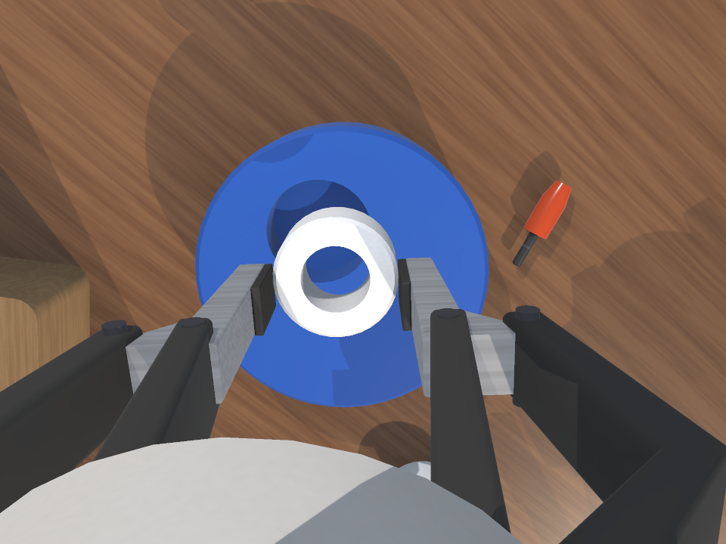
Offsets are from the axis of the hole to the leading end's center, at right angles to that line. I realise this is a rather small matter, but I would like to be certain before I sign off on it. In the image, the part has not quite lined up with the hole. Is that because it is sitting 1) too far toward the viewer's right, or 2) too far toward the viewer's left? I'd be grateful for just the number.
1

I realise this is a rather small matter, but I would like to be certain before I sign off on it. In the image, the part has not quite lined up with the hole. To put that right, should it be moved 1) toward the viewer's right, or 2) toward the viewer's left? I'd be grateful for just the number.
2

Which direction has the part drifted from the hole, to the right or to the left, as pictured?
It has drifted to the right.

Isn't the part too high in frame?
No

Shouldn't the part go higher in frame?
Yes
